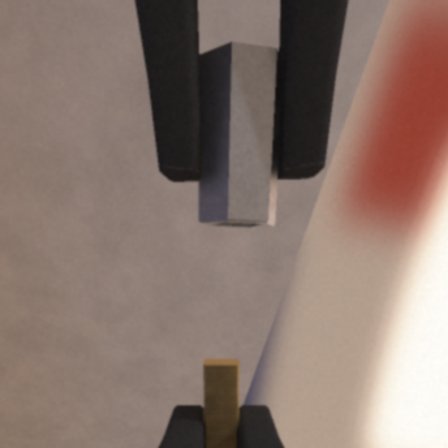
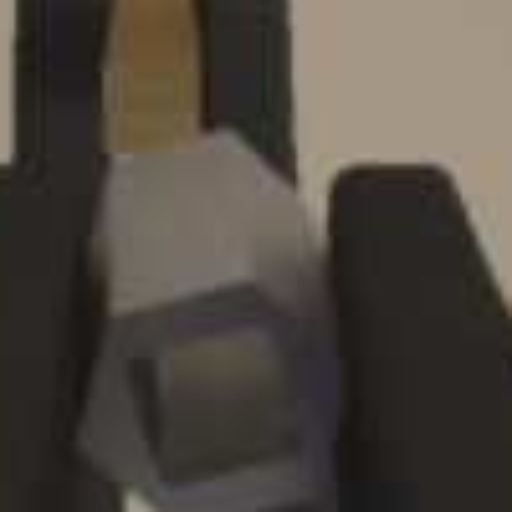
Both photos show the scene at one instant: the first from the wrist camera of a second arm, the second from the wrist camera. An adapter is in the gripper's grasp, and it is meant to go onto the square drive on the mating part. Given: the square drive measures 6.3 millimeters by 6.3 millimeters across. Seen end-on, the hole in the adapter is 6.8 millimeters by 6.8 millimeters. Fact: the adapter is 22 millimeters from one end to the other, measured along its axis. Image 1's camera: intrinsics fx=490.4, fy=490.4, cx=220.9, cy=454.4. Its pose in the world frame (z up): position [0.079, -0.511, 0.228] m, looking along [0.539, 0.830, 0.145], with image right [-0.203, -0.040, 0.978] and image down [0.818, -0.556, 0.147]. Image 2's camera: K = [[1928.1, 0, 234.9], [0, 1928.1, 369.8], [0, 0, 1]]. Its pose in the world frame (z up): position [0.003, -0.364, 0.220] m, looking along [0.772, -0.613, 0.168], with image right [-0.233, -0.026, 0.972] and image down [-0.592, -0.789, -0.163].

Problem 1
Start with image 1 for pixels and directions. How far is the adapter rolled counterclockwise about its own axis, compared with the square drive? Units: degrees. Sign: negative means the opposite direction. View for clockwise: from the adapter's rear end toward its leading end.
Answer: 15

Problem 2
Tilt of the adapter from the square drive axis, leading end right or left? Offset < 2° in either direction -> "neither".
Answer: neither
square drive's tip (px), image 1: (221, 361)
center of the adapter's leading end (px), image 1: (237, 224)
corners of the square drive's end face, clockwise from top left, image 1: (204, 358), (238, 358), (239, 365), (203, 365)
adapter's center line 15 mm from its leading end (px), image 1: (240, 116)
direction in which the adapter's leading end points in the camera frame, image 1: [-0.02, 0.94, 0.35]
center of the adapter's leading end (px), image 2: (197, 236)
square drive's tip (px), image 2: (152, 108)
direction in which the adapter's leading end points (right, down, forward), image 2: [-0.05, -0.42, 0.91]
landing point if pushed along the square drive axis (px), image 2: (192, 113)
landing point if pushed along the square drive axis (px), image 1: (236, 362)
